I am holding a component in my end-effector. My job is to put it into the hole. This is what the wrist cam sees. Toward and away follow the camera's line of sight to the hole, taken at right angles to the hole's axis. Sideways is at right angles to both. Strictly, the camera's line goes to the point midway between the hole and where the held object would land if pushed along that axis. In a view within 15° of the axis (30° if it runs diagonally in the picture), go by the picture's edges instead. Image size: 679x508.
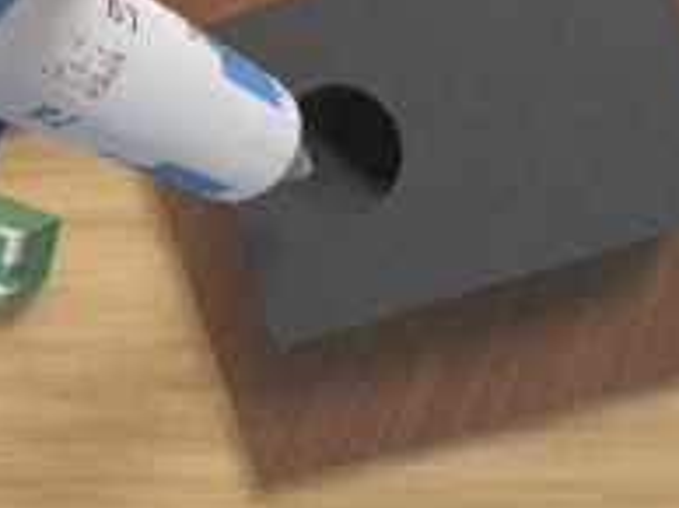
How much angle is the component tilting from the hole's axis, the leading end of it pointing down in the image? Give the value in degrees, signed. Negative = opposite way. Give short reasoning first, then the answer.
Leading end at [305, 170]
50 mm back along its center line: [134, 82]
If it were straight, that would be at [130, 272]
The difference has a component of 163.2 px up in the image
At about 8.61 px/mm, that's 163.2 / 8.61 = 19.0 mm
Its back end leans asin(19.0 / 50) = 22° that way, so its leading end points down in the image
Answer: 22

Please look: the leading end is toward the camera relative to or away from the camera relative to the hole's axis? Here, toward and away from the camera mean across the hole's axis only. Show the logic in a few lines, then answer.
Leading end at [305, 170], hole at [338, 150]
Gap along the axis ≈ 23.8 mm
Pushed straight in, it lands at [358, 139]
Its miss has a component of 23.6 px toward the camera
Scale that way ≈ 5.19 px/mm
Offset = 23.6 / 5.19 = 4.5 mm
Answer: Toward

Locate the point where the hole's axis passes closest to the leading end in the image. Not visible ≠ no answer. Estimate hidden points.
[282, 183]
